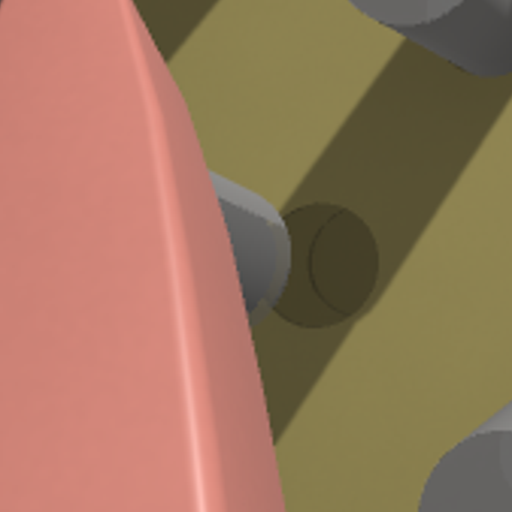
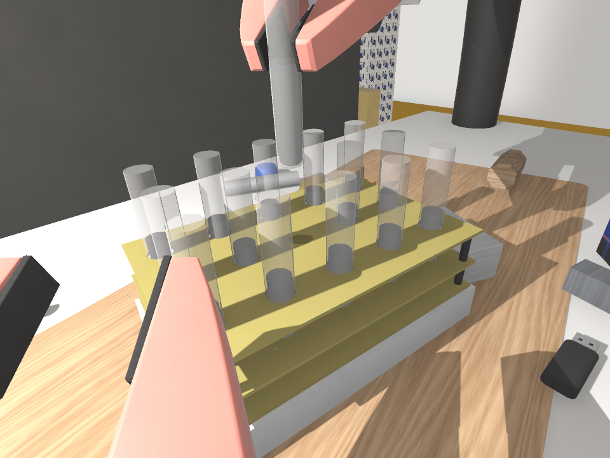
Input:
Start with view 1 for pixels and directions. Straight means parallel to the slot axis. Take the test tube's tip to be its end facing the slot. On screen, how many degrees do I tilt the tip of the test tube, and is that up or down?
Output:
9°, up
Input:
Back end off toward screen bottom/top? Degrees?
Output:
Toward screen top, 9°
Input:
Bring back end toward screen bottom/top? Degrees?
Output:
Toward screen bottom, 9°
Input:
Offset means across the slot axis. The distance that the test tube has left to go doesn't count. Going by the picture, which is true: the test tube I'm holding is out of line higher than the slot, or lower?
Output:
higher
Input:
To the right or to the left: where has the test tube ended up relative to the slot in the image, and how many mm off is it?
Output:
To the right, 3 mm
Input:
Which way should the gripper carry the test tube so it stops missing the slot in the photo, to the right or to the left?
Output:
It should carry it to the left.
